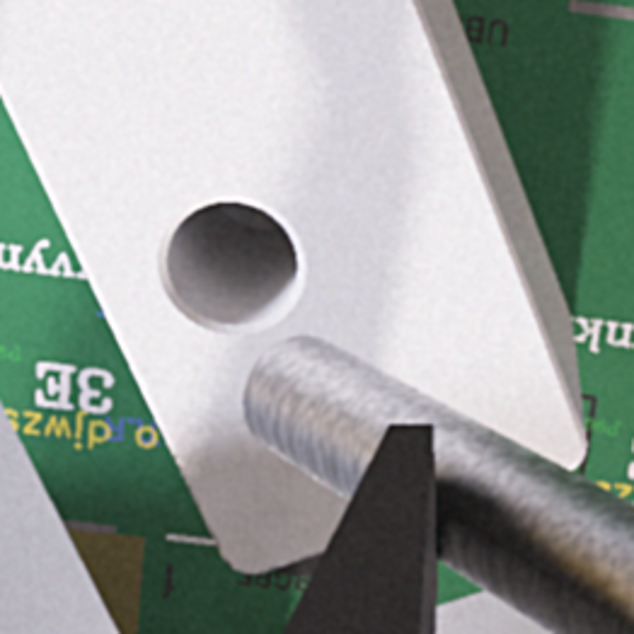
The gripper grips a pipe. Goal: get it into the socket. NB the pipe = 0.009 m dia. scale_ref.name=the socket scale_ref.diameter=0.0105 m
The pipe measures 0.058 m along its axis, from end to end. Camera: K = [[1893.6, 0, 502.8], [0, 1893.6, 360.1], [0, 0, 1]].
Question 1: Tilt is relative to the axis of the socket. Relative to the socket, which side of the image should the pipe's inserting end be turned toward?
Right
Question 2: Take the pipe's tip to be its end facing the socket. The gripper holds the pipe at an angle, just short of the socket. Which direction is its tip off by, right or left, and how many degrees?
Left, 30.4 degrees
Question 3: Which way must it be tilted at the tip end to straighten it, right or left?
right
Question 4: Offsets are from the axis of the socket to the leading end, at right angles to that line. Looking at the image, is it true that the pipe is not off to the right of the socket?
No
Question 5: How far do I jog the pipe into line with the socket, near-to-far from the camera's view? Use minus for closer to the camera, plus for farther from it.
-3.3 mm
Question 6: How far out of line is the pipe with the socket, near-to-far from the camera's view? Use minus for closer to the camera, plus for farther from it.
+3.3 mm
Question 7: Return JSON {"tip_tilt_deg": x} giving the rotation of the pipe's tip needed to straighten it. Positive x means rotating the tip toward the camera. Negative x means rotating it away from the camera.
{"tip_tilt_deg": 14.9}
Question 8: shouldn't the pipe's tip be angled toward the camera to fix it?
yes
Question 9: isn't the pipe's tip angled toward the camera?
no
